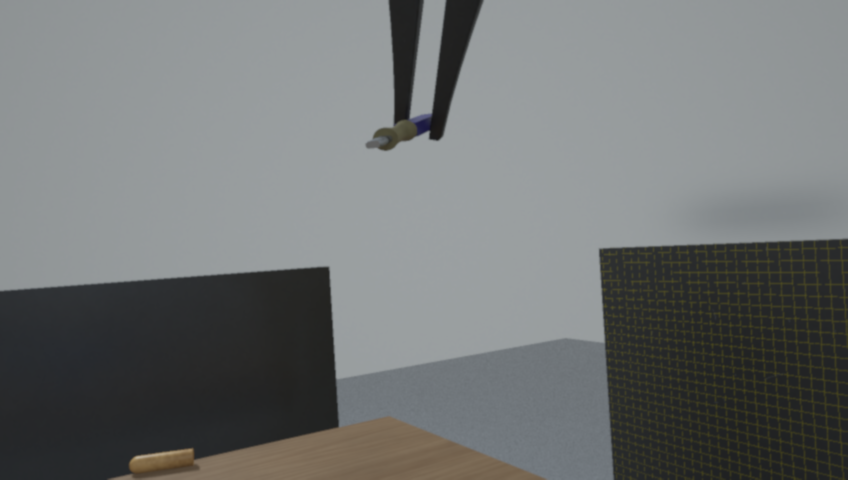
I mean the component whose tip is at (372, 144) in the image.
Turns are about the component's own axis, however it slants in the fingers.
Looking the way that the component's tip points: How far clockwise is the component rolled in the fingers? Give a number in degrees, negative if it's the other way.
15
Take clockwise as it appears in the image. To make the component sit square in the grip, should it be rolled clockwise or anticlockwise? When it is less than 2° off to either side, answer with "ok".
clockwise
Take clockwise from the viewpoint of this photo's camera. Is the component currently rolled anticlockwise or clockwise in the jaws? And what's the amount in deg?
anticlockwise, 15°
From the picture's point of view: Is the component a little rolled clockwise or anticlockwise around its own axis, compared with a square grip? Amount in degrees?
anticlockwise, 15°
